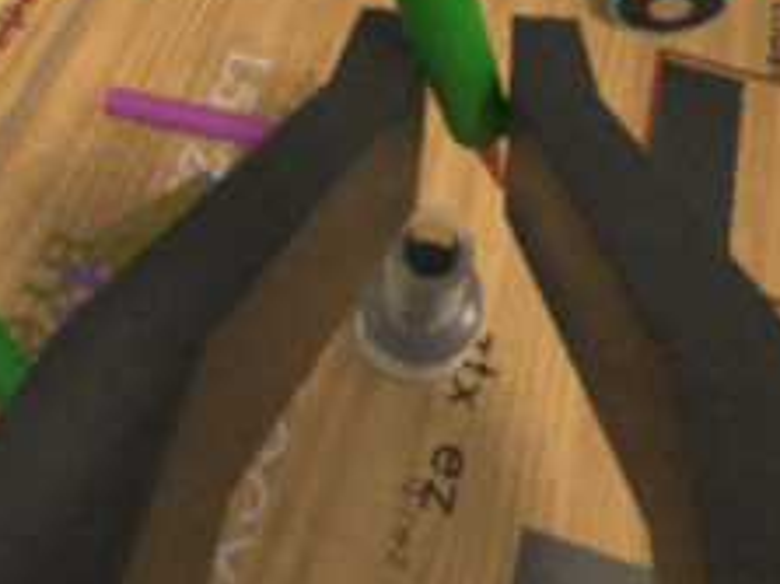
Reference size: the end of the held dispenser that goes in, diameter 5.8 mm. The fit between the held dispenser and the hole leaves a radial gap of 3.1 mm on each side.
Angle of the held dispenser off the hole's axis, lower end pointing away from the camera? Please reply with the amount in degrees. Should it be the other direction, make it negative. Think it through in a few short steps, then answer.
Lower end at (501, 186)
50 mm back along its center line: (453, 47)
If it were straight, that would be at (547, 40)
The difference has a component of 26.7 px closer to the camera
At about 6.37 px/mm, that's 26.7 / 6.37 = 4.2 mm
Its top leans asin(4.2 / 50) = 5° that way, so its lower end points farther from the camera
Answer: 5
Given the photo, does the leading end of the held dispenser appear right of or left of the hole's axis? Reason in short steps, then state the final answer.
Lower end at (501, 186), hole at (431, 247)
Gap along the axis ≈ 31.9 mm
Pushed straight in, it lands at (480, 249)
Its miss has a component of 48.2 px right
Scale that way ≈ 5.06 px/mm
Offset = 48.2 / 5.06 = 9.5 mm
Answer: Right
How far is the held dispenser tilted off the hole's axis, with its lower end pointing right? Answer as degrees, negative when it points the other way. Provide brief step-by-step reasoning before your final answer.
Lower end at (501, 186)
50 mm back along its center line: (453, 47)
If it were straight, that would be at (547, 40)
The difference has a component of 89.0 px left
At about 7.43 px/mm, that's 89.0 / 7.43 = 12.0 mm
Its top leans asin(12.0 / 50) = 14° that way, so its lower end points right
Answer: 14
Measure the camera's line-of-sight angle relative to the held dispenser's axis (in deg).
22 degrees
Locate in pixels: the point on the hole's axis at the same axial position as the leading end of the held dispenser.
(444, 184)
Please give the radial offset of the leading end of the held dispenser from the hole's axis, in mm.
9.9 mm
